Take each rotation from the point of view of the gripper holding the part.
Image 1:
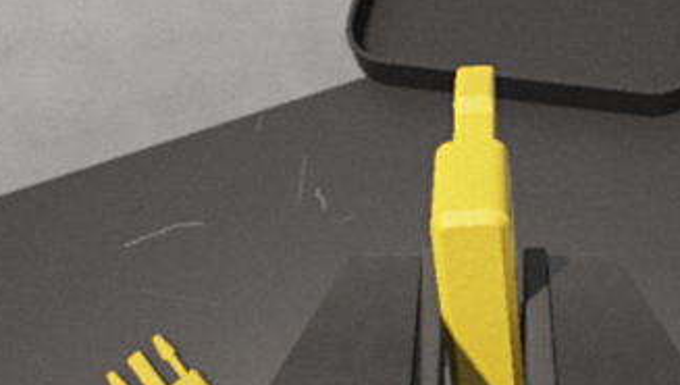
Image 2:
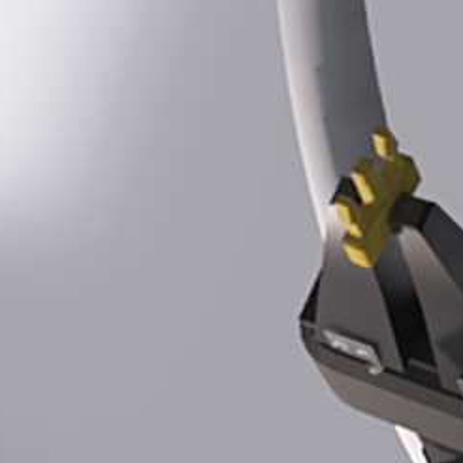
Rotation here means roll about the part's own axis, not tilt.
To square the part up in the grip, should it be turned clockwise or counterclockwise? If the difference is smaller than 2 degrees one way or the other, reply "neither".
Clockwise
